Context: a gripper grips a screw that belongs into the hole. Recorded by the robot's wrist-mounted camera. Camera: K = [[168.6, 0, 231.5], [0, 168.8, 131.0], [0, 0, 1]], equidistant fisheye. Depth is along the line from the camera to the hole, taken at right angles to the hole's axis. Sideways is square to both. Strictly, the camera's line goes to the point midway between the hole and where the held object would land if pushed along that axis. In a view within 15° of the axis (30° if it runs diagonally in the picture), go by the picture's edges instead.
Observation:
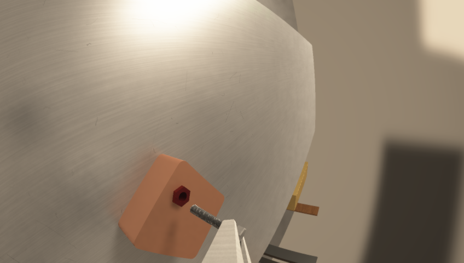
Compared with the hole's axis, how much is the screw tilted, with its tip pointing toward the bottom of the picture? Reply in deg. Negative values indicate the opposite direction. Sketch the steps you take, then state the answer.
Tip at [192, 208]
30 mm back along its center line: [234, 232]
If it were straight, that would be at [233, 227]
The difference has a component of 4.8 px toward the bottom of the picture
At about 1.8 px/mm, that's 4.8 / 1.8 = 2.7 mm
Its rear end leans asin(2.7 / 30) = 5° that way, so its tip points toward the top of the picture
So: -5
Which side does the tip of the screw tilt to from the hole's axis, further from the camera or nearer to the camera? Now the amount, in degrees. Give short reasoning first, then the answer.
If it were straight, the screw would be seen about 51° from end-on
It's seen about 61° from end-on
Its rear end leans 61 - 51 = 10° further from the camera, so its tip points nearer to the camera
So: nearer, 10 degrees
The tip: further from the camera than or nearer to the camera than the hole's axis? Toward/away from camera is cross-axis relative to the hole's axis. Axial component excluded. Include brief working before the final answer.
Tip at [192, 208], hole at [182, 196]
Gap along the axis ≈ 8.9 mm
Pushed straight in, it lands at [183, 203]
Its miss has a component of 3.2 px further from the camera
Scale that way ≈ 1.06 px/mm
Offset = 3.2 / 1.06 = 3.0 mm
So: further
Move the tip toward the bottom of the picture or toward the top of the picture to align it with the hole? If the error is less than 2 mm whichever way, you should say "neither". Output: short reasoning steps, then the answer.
Tip at [192, 208], hole at [182, 196]
Gap along the axis ≈ 8.9 mm
Pushed straight in, it lands at [183, 203]
Its miss has a component of 5.6 px toward the bottom of the picture
Scale that way ≈ 1.5 px/mm
Offset = 5.6 / 1.5 = 3.7 mm
So: up
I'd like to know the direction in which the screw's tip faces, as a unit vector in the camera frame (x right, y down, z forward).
[-0.85, -0.25, 0.47]
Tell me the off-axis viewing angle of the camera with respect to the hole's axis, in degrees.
47 degrees
